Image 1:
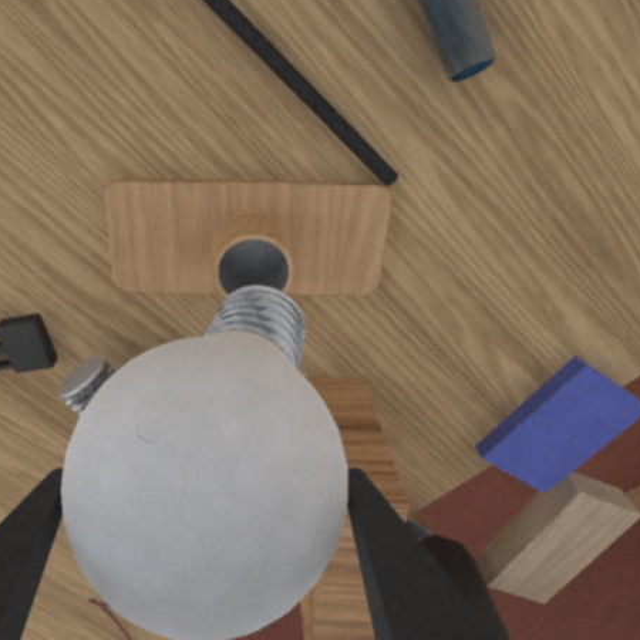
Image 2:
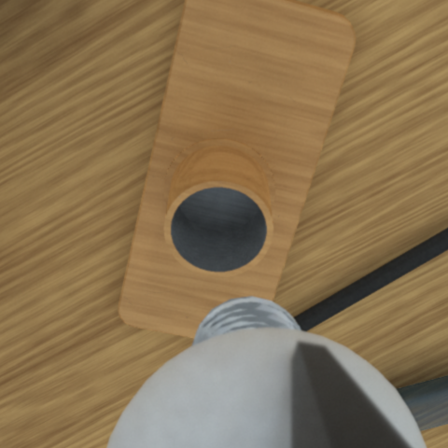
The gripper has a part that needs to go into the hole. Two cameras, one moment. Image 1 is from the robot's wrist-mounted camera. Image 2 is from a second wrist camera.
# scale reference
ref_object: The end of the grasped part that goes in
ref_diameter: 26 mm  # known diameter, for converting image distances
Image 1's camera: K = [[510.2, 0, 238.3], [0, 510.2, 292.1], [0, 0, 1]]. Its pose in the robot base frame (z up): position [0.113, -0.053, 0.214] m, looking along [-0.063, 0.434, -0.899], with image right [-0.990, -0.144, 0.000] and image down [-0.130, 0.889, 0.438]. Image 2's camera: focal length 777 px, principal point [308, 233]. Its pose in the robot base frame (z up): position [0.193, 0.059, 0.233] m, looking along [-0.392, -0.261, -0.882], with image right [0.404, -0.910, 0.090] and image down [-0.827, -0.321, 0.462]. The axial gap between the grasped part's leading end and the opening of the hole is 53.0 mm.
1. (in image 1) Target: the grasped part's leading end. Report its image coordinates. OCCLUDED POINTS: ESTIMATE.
[261, 323]
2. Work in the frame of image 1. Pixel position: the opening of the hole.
[253, 272]
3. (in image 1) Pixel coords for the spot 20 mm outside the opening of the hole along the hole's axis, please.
[254, 295]
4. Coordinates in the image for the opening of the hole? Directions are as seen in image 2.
[219, 230]
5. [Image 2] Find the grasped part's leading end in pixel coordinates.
[248, 347]
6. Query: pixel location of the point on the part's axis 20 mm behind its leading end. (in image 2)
[253, 387]
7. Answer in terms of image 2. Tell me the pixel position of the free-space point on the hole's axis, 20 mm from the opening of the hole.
[218, 265]
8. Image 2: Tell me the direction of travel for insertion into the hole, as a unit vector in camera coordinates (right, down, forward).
[-0.09, -0.46, 0.88]
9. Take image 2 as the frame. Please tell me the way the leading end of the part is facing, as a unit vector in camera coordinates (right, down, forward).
[-0.13, -0.26, 0.96]
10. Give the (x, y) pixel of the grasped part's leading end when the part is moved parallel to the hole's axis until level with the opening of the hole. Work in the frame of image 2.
[244, 238]
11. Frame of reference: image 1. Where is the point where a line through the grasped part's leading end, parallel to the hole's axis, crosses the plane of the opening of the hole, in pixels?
[255, 254]
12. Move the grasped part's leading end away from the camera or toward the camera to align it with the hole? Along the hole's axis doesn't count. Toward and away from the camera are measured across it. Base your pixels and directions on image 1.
away
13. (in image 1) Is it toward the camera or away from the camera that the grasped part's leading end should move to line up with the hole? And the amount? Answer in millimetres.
away, 7.5 mm
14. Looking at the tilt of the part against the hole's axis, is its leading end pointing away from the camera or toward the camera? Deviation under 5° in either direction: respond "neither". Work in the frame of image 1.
neither
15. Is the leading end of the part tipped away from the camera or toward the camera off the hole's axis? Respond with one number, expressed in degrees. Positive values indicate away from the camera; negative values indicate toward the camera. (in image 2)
12
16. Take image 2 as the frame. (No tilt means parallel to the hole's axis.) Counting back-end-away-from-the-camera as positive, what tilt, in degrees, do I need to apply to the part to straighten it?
12 degrees
